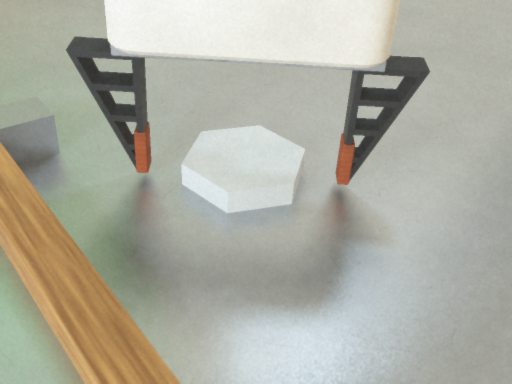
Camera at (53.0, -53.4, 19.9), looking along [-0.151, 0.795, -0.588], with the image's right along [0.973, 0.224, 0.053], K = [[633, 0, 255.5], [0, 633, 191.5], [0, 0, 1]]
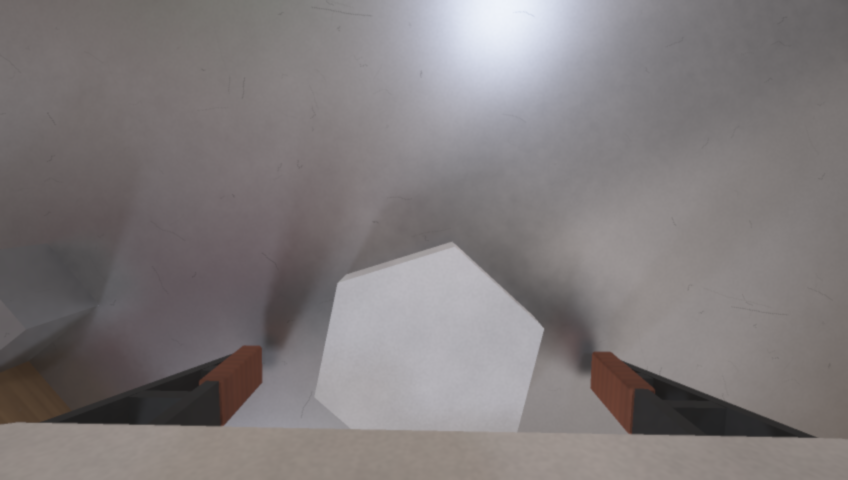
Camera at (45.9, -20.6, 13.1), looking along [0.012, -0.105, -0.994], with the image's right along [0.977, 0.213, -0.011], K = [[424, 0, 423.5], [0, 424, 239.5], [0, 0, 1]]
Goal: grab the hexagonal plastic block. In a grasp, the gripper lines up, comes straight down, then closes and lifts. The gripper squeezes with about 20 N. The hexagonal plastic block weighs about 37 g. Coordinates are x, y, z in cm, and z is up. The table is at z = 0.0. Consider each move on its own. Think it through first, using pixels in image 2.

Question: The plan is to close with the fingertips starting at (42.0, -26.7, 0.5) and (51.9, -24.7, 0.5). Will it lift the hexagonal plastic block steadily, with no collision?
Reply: Open fingertips: (262, 364) and (590, 370)
Their height above the table: 0.5 cm
Way in: clear.
The fingers overlap it by 0.8 cm from their tips.
Width at the pads: 6.3 cm
Once gripped, the pads press on it about 10° from head-on.
Weight: about 37 g
Center of mass: (427, 354), 0.4 cm horizontally from the middle of where it's gripped
The pads can hold that.
Answer: Yes.

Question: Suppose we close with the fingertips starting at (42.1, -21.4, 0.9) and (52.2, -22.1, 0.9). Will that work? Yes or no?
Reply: Open fingertips: (291, 196) and (624, 293)
Their height above the table: 0.9 cm
Way in: clear.
The fingers overlap it by 0.4 cm from their tips.
They meet a corner or a slope.
That's too steep for friction to hold.
Answer: No

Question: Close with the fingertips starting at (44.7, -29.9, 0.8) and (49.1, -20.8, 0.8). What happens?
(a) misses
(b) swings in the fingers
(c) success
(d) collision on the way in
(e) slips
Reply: Open fingertips: (324, 479) and (532, 225)
Their height above the table: 0.8 cm
Way in: clear.
The fingers overlap it by 0.5 cm from their tips.
Width at the pads: 6.0 cm
Once gripped, the pads press on it head-on.
Weight: about 37 g
Center of mass: (427, 354), 0.1 cm horizontally from the middle of where it's gripped
The pads can hold that.
Answer: c

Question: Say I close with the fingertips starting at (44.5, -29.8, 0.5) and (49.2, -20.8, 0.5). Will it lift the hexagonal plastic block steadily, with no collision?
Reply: Open fingertips: (321, 469) and (532, 227)
Their height above the table: 0.5 cm
Way in: clear.
The fingers overlap it by 0.8 cm from their tips.
Width at the pads: 5.9 cm
Once gripped, the pads press on it head-on.
Weight: about 37 g
Center of mass: (427, 354), 0.1 cm horizontally from the middle of where it's gripped
The pads can hold that.
Answer: Yes
